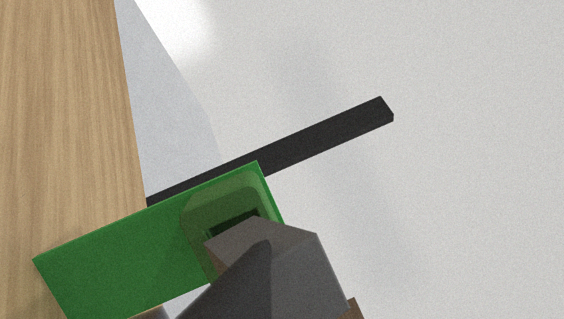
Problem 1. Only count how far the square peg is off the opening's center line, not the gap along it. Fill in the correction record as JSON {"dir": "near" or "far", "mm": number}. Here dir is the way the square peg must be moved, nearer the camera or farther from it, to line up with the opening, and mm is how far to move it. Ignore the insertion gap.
{"dir": "near", "mm": 1}

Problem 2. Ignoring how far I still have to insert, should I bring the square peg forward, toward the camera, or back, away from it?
I should bring it forward.

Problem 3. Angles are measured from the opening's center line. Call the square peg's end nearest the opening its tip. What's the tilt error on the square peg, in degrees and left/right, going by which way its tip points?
15° left

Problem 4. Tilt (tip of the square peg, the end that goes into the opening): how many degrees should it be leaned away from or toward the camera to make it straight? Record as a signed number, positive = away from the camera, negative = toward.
-15°
